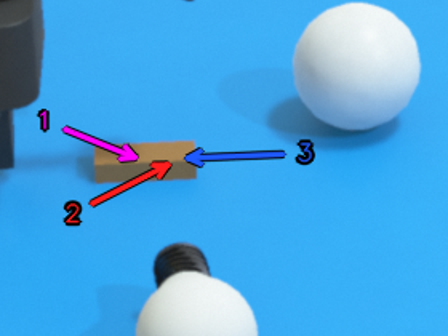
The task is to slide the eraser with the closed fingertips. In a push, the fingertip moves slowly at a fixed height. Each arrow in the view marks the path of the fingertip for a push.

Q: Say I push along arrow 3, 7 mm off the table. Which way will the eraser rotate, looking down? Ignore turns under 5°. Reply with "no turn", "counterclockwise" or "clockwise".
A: no turn
